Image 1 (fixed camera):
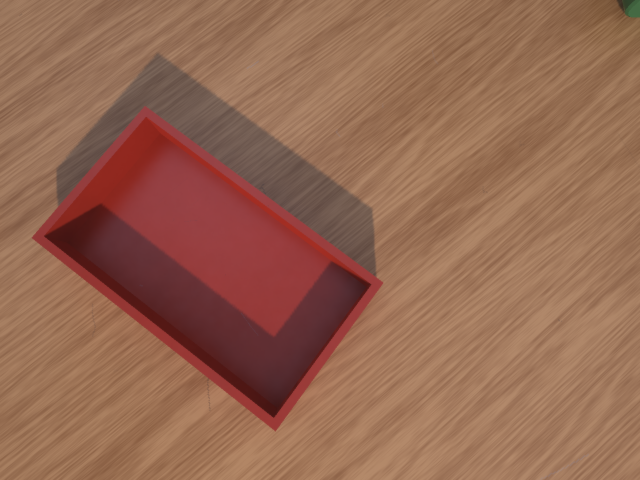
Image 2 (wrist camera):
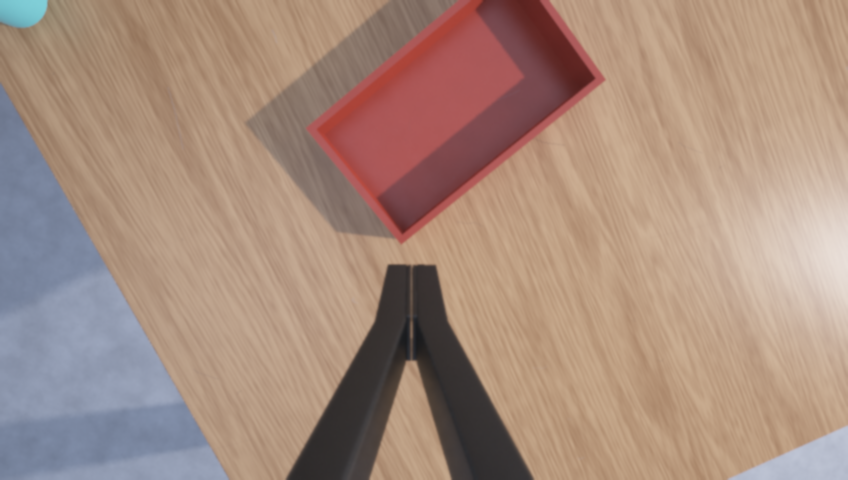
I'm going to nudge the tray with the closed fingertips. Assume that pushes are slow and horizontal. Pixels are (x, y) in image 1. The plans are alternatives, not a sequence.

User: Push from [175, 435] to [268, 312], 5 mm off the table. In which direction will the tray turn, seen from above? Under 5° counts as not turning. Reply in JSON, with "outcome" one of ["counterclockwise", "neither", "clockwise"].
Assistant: {"outcome": "counterclockwise"}

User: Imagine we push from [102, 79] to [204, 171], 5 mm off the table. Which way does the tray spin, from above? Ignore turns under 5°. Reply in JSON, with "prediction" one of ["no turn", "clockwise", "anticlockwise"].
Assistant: {"prediction": "clockwise"}

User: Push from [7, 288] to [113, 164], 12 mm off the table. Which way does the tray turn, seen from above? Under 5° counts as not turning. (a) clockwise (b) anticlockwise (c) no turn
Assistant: a

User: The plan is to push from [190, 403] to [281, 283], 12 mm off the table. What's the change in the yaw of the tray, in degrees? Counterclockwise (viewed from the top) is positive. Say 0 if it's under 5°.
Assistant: 36

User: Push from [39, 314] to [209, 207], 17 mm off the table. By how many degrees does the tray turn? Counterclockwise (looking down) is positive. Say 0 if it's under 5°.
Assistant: -39

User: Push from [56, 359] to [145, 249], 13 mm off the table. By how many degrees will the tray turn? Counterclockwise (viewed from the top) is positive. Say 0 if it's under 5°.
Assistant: -20

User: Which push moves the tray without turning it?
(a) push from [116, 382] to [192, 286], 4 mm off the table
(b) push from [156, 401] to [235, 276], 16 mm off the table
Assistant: (a)

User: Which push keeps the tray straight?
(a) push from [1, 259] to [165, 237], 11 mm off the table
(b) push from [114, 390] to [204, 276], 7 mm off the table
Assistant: (b)

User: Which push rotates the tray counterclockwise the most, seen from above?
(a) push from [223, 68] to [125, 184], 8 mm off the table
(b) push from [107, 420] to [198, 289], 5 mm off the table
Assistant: (a)
